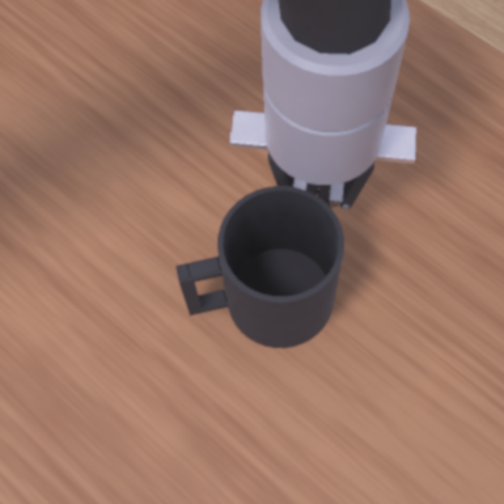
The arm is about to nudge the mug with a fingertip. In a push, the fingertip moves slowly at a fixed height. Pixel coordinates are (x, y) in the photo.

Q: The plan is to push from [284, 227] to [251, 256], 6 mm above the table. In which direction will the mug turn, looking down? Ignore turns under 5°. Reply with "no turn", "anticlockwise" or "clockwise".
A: anticlockwise
